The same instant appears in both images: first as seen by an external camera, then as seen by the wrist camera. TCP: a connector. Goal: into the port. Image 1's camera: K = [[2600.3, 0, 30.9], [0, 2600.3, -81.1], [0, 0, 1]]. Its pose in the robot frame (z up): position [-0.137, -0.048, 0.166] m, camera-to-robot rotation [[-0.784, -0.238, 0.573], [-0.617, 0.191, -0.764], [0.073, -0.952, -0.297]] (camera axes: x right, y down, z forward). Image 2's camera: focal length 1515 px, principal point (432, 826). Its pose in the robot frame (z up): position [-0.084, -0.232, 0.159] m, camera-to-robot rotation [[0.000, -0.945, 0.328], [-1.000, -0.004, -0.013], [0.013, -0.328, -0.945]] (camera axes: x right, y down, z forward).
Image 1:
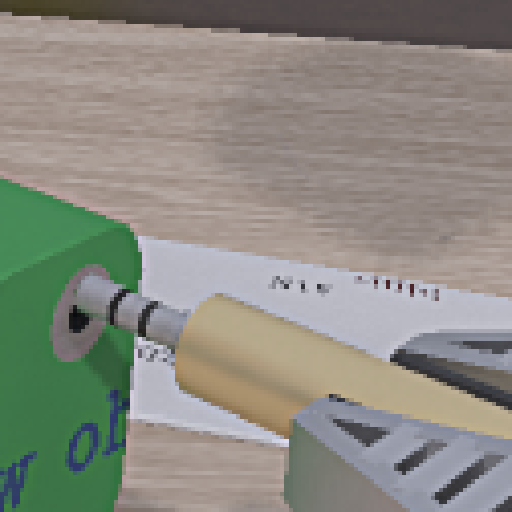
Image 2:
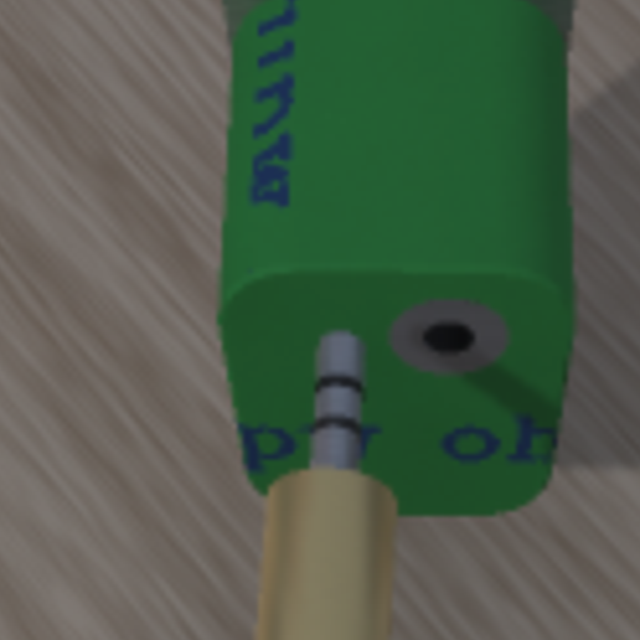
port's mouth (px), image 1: (81, 313)
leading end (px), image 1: (83, 291)
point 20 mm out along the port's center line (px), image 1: (255, 384)
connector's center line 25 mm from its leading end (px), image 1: (308, 387)
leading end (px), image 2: (342, 341)
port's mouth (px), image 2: (449, 337)
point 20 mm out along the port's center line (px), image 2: (450, 556)
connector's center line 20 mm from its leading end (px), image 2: (327, 577)
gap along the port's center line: 0.006 m
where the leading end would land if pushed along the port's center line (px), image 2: (344, 278)
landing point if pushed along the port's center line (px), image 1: (34, 271)
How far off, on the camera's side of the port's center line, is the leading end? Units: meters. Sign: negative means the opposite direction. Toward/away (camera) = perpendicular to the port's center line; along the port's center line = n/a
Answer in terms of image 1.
0.011
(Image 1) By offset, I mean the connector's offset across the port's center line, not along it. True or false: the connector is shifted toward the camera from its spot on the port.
True
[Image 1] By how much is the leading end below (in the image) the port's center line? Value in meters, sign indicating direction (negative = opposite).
-0.002
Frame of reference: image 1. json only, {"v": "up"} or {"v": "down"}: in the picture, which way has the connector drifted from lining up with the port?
{"v": "up"}
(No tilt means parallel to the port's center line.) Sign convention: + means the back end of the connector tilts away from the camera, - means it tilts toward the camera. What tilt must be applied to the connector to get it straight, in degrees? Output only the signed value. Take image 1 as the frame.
+2
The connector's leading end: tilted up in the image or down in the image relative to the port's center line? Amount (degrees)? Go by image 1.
up, 1°
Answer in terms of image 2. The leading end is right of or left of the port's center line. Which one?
left
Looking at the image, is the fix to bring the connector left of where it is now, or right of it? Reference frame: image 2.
The fix is to bring it right.
